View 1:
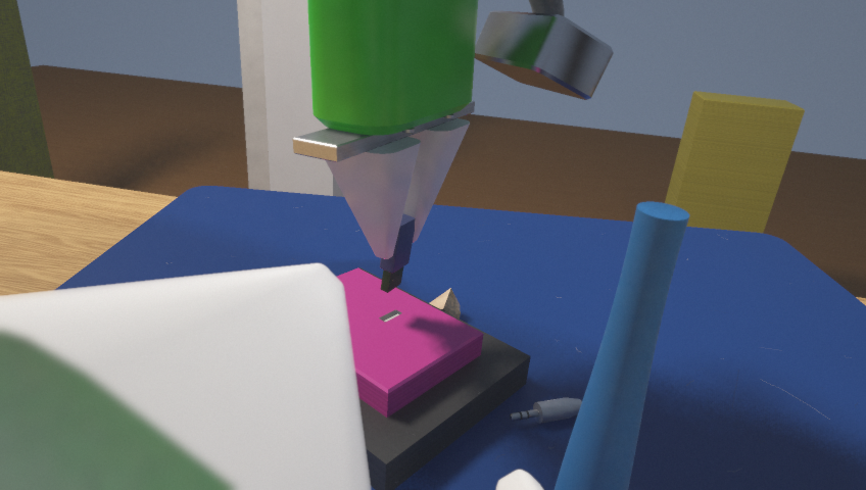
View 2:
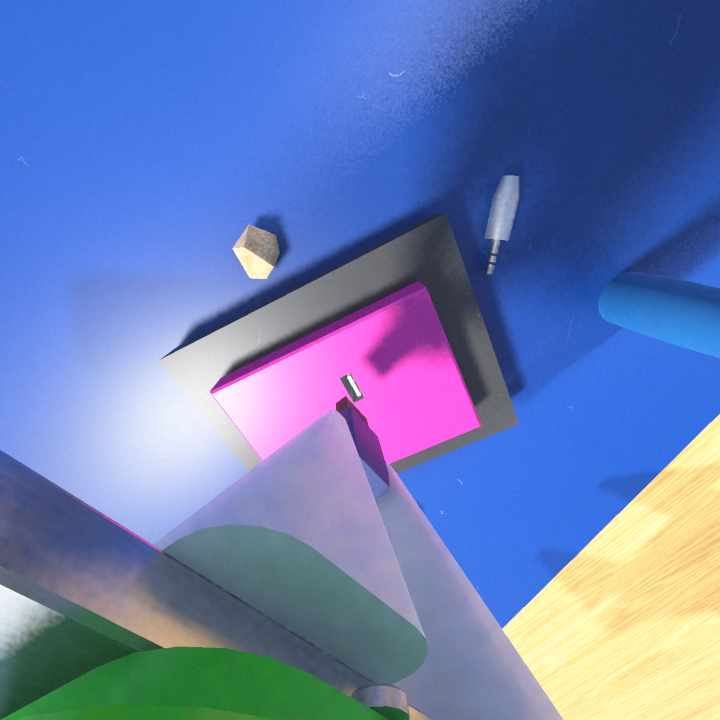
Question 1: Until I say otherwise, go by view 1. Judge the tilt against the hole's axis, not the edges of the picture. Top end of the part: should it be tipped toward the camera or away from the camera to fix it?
away
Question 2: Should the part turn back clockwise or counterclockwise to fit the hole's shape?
clockwise
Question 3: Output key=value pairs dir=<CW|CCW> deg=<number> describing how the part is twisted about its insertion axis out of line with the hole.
dir=CCW deg=12
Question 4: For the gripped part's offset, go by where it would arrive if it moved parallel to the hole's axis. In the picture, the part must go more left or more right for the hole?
More right
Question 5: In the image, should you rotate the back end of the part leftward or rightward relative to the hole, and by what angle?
Leftward, 6°
